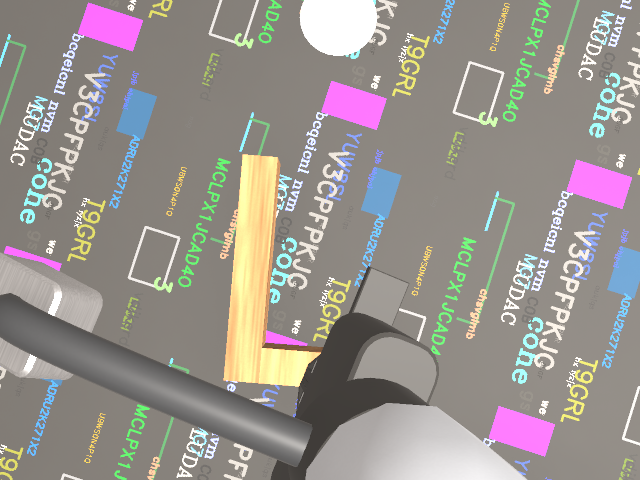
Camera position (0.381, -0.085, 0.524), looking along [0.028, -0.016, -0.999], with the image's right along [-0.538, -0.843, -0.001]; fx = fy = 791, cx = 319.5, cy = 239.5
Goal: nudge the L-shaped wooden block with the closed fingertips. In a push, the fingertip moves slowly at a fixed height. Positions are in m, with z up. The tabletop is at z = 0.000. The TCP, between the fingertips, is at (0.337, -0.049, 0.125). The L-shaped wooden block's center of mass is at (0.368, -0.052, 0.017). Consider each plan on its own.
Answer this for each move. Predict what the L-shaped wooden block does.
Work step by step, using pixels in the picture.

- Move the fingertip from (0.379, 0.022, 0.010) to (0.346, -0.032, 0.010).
Center of mass: (288, 309)
Path: (183, 357) to (280, 354)
Looking along the push, its line passes 0.029 m right of the center of mass.
Pushing on the right turns it counterclockwise.
Answer: It slides, and turns counterclockwise by about 25° (seen from above).

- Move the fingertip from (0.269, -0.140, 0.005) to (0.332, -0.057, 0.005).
Center of mass: (288, 309)
Path: (485, 364) to (326, 351)
Looking along the push, its line passes 0.026 m left of the center of mass.
Pushing on the left turns it clockwise.
Answer: It slides, and turns clockwise by about 15° (seen from above).
